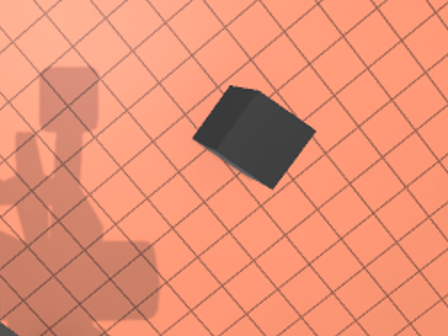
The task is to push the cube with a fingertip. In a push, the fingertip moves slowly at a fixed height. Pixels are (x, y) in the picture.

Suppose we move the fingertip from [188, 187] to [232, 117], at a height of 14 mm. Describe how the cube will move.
It slides, and turns clockwise by about 40° (seen from above).
